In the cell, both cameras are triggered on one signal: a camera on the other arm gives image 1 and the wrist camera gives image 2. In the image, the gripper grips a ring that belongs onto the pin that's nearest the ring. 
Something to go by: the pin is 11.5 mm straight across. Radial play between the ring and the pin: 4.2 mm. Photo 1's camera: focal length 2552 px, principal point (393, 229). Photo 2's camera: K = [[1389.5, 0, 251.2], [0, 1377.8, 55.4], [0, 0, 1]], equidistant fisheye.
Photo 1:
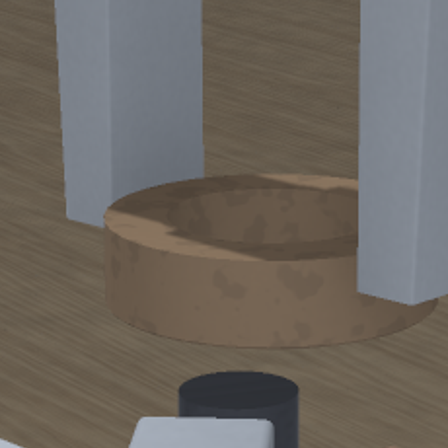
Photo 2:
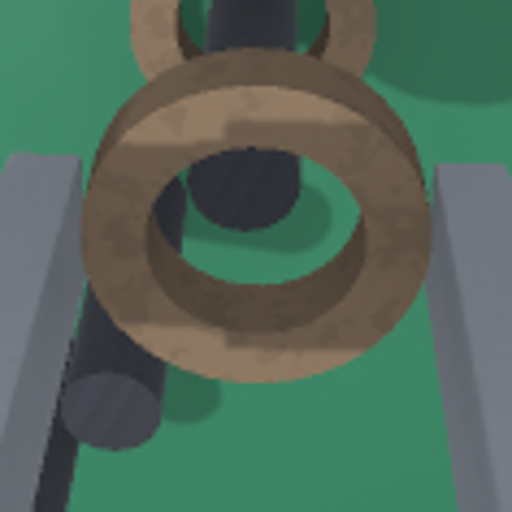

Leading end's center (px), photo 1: (272, 299)
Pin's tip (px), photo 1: (238, 389)
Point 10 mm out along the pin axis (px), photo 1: (238, 289)
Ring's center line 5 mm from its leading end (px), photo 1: (272, 248)
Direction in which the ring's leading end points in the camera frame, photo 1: [-0.01, 0.96, 0.26]
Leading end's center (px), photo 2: (256, 198)
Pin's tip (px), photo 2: (244, 183)
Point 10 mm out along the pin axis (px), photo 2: (241, 234)
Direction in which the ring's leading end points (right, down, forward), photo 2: [0.02, -0.41, 0.91]
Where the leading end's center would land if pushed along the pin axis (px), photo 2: (258, 155)
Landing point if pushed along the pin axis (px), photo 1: (272, 385)

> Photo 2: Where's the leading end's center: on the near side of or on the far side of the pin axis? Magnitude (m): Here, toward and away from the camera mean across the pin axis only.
Near side, 0.003 m

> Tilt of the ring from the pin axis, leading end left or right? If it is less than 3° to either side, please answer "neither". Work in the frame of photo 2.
neither

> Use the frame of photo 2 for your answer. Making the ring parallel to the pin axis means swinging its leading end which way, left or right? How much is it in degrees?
Right, 0.3°
